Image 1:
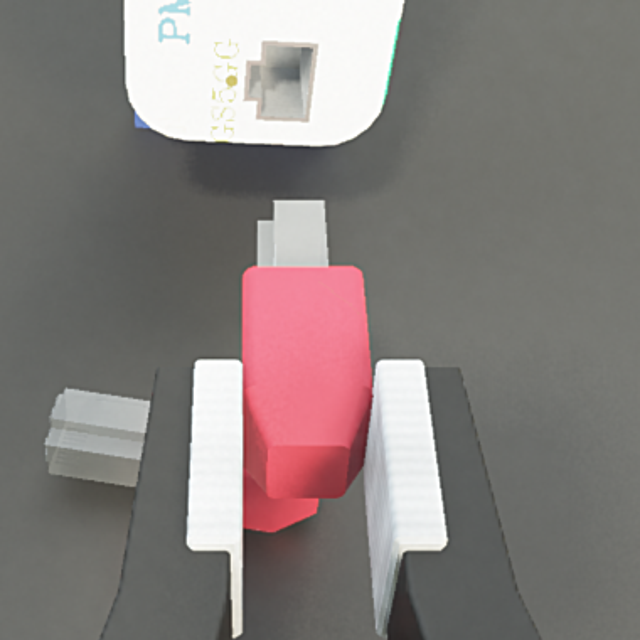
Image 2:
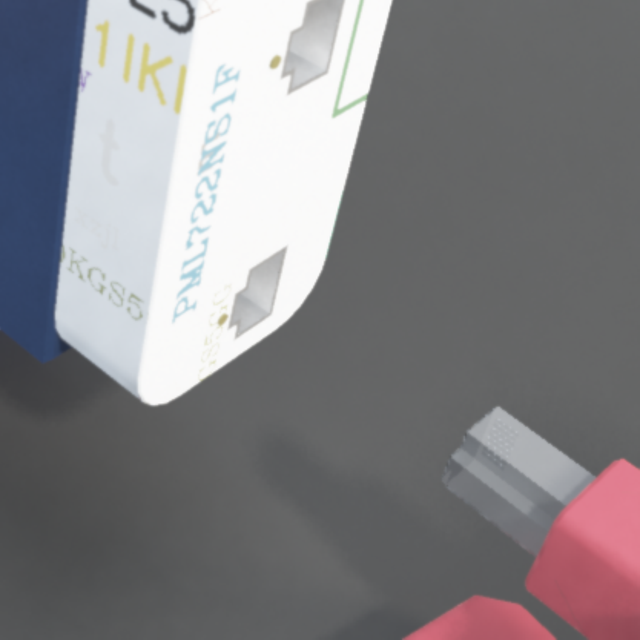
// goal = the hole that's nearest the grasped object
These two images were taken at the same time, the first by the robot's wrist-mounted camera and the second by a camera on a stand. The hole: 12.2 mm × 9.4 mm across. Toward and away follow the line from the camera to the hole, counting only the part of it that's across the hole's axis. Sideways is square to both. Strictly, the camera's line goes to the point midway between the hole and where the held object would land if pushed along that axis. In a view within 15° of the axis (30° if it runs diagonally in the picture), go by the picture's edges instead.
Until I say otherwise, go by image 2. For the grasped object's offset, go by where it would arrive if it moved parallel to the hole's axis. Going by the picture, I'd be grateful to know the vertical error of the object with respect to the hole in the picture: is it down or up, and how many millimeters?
Down, 1 mm
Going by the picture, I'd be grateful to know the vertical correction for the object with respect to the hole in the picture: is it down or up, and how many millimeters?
Up, 1 mm
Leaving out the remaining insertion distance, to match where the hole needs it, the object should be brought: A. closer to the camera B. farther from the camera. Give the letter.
A
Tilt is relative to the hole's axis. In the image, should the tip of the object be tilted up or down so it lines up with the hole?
down
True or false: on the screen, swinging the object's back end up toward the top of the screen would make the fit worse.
False
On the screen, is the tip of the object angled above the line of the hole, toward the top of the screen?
Yes
